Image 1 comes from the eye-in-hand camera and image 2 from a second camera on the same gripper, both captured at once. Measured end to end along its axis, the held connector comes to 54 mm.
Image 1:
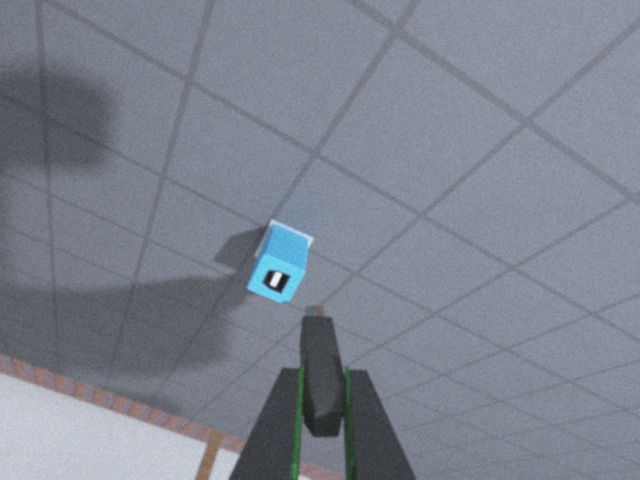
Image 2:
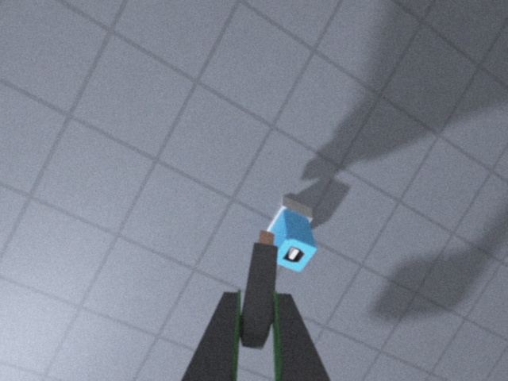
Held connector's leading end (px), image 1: (313, 313)
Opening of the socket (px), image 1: (275, 280)
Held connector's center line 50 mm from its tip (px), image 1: (326, 414)
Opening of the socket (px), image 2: (294, 255)
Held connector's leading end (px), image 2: (266, 236)
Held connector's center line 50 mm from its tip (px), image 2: (254, 331)
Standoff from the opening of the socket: 2.4 mm
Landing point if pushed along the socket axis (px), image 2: (266, 233)
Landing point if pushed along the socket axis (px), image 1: (313, 309)
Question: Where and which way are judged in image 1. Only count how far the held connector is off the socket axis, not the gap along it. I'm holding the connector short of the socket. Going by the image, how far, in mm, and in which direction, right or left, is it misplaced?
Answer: 16.8 mm, right
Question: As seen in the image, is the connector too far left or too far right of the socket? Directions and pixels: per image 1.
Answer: Too far right
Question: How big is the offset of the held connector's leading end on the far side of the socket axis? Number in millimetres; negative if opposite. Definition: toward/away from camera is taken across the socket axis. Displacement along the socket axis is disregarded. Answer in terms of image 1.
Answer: 11.4
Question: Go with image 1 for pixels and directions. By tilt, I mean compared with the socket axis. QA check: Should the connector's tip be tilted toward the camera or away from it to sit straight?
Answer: The tip should be tilted 6.0° toward the camera.
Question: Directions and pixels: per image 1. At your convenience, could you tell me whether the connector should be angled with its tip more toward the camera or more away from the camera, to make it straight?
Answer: Toward
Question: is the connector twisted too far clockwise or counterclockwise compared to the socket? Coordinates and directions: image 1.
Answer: counterclockwise
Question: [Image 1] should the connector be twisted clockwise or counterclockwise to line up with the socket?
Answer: clockwise
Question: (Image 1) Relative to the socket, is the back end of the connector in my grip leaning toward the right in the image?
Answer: Yes
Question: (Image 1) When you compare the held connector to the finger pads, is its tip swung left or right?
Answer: Left
